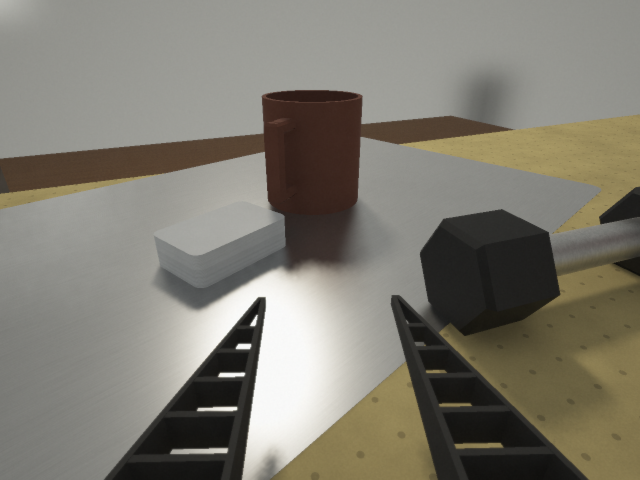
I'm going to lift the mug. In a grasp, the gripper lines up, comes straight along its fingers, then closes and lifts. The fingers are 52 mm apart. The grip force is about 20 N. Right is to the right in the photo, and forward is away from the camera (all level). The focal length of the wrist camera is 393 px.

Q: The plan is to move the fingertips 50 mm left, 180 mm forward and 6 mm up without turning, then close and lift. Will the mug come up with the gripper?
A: Yes.
